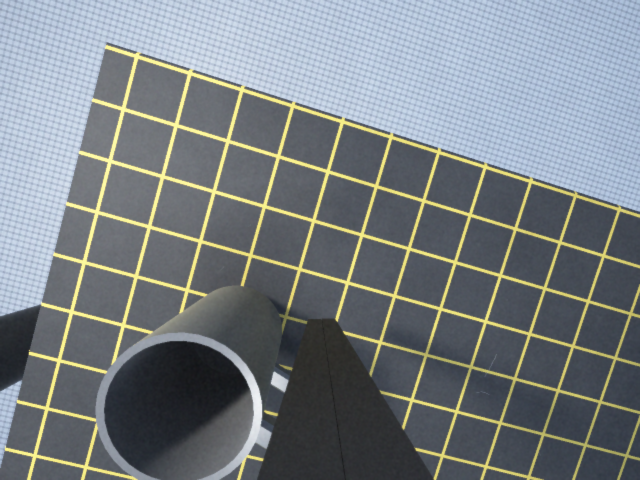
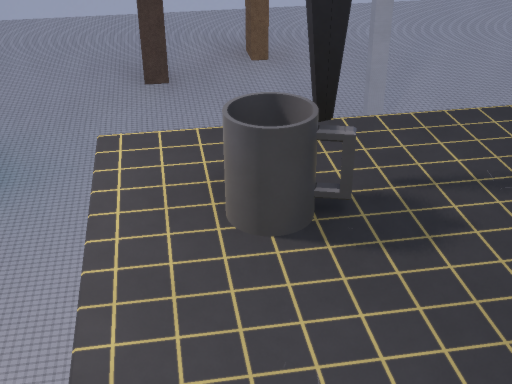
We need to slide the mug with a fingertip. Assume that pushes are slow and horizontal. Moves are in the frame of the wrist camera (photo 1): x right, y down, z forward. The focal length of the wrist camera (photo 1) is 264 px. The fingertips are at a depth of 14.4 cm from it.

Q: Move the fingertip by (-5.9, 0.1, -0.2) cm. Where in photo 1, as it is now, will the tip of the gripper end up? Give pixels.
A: (210, 326)

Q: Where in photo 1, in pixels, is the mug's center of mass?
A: (227, 361)

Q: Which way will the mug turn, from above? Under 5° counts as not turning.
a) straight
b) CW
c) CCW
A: c

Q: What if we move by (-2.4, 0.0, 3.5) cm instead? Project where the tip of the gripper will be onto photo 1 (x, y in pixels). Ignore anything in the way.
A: (285, 306)

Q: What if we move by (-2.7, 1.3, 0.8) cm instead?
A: (273, 342)
